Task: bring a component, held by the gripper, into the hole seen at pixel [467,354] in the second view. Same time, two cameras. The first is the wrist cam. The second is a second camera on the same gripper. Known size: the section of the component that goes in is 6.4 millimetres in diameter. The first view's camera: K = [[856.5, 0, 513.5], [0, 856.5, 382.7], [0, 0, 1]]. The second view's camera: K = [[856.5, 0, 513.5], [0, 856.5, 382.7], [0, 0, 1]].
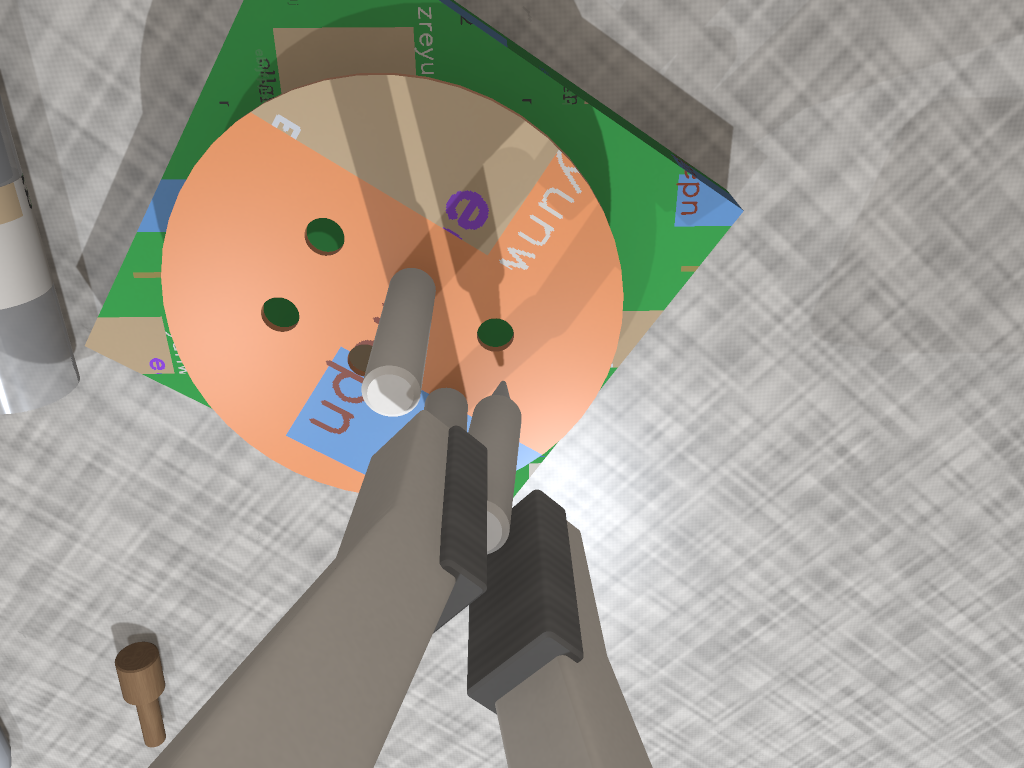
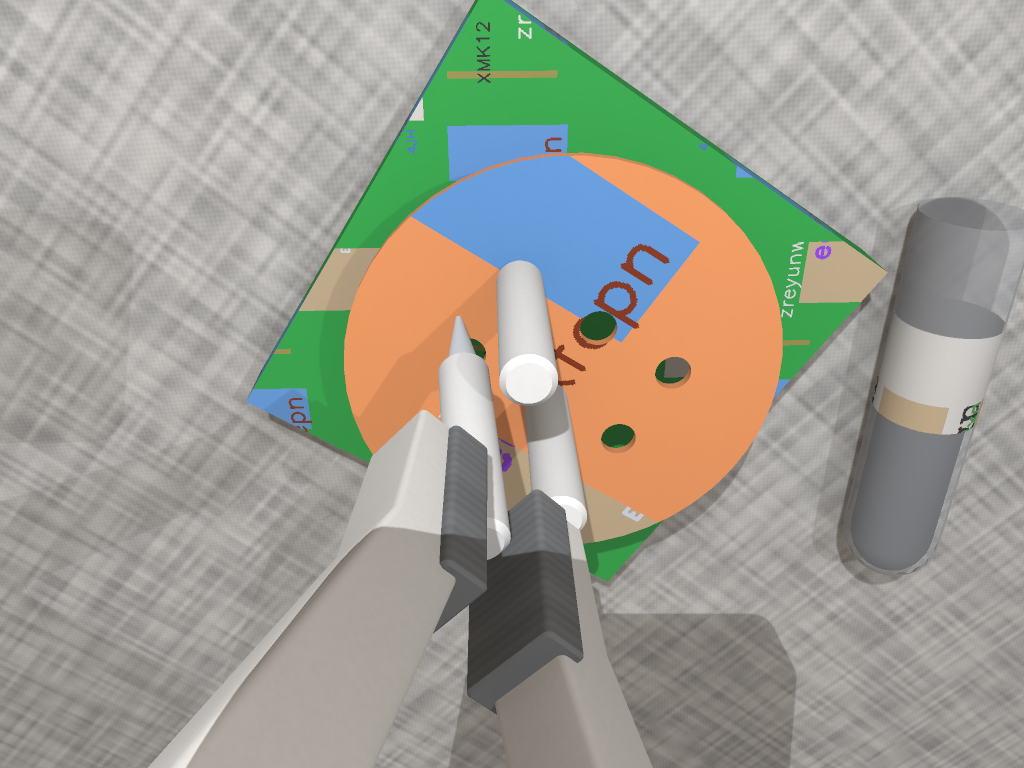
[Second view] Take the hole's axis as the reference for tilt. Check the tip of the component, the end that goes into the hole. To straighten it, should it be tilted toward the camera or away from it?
Away from it
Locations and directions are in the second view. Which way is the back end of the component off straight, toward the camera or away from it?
Away from the camera, by 8.4°.
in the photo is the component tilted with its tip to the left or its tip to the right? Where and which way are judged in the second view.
left
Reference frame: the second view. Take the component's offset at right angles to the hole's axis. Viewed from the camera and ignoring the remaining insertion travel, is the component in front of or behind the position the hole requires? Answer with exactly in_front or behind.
in_front
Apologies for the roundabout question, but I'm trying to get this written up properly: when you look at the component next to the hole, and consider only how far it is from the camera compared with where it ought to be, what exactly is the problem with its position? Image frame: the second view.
It's too close to the camera
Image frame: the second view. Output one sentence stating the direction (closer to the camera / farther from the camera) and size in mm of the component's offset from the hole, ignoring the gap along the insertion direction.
The component is 9.5 mm closer to the camera.
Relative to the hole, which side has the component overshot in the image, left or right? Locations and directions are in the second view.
Left
